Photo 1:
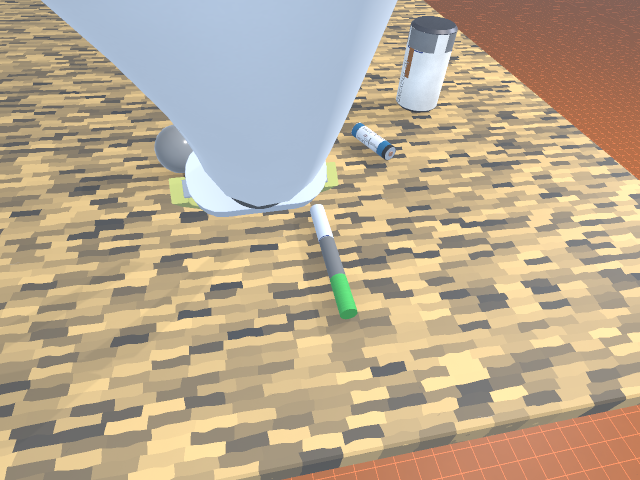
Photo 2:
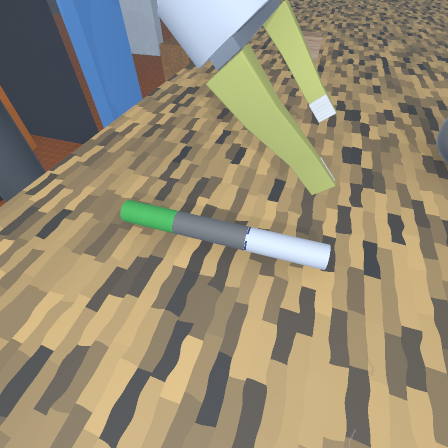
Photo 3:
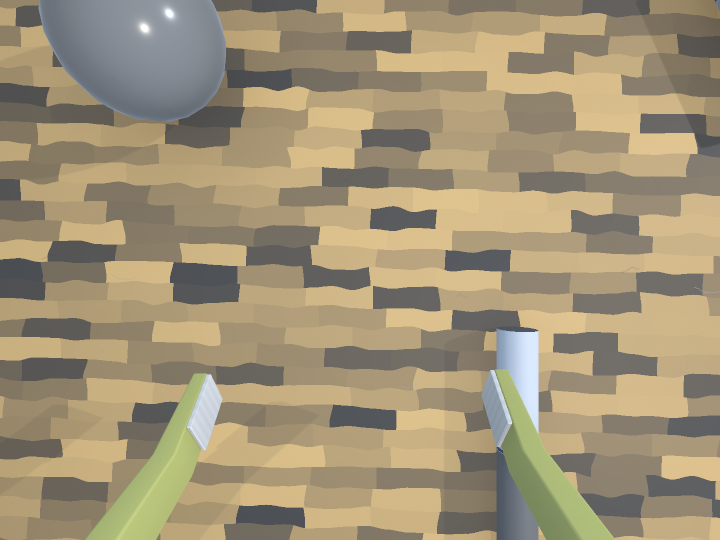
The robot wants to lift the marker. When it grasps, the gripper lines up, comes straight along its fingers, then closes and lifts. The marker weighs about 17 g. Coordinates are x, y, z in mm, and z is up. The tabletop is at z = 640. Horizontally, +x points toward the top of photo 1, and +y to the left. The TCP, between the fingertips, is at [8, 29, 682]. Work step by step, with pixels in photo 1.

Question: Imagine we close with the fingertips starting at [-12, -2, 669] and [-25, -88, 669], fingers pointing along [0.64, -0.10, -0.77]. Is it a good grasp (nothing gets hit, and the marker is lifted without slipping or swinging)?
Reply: Open fingertips: [283, 223] and [370, 236]
Their height above the table: 29 mm
Way in: clear.
Between the pads: nothing. They close 11 mm short of it.
Answer: No
